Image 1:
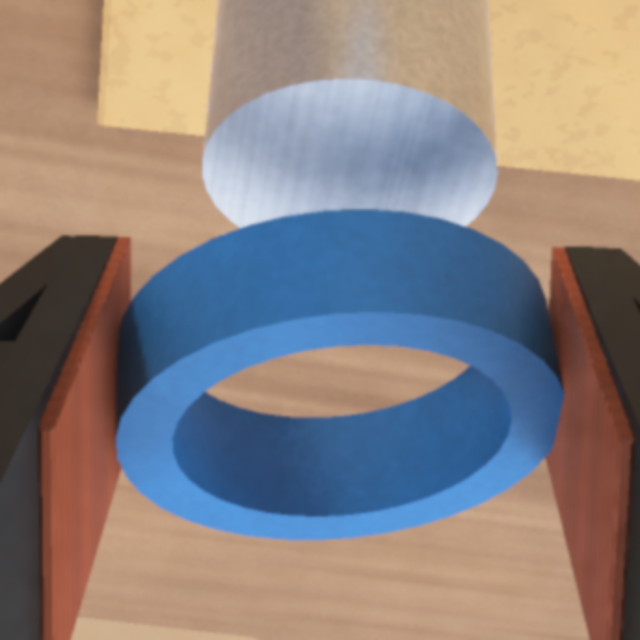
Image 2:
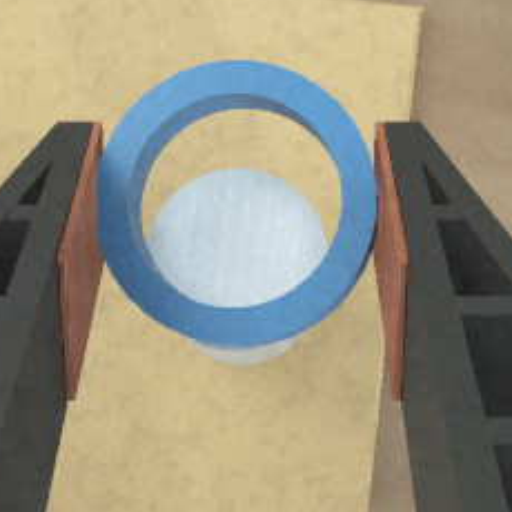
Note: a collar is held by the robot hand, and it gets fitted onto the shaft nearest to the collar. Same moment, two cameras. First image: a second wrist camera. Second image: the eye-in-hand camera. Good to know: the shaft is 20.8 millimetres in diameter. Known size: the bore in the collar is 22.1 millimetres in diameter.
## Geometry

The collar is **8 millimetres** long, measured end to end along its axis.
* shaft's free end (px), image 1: [349, 174]
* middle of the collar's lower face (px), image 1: [334, 334]
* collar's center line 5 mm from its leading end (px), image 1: [339, 400]
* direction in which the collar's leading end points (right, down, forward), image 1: [-0.09, -0.73, 0.68]
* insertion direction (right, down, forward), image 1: [0.01, -0.73, 0.68]
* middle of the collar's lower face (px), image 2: [242, 209]
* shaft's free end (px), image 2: [236, 258]
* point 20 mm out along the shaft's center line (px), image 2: [232, 236]
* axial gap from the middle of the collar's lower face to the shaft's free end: 10.4 mm
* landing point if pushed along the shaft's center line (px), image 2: [244, 222]
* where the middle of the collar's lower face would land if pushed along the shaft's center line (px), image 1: [337, 209]
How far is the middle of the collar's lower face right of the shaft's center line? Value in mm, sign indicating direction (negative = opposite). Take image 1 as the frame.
-0.8
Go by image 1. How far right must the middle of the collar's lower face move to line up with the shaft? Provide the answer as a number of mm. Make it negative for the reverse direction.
0.8
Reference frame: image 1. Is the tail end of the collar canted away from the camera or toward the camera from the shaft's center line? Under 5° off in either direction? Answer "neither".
neither
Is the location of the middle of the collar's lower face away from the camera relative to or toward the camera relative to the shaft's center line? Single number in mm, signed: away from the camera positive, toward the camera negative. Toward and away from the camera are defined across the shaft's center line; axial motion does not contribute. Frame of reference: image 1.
4.1
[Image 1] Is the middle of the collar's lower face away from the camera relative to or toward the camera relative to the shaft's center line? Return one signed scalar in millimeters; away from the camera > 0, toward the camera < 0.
4.1
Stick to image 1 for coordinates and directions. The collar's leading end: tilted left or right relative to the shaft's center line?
left
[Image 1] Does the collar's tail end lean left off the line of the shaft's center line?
no
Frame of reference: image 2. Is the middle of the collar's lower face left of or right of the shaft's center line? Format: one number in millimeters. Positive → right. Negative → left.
0.8
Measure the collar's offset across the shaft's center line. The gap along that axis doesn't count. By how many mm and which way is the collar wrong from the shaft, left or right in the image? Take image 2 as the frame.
0.8 mm right
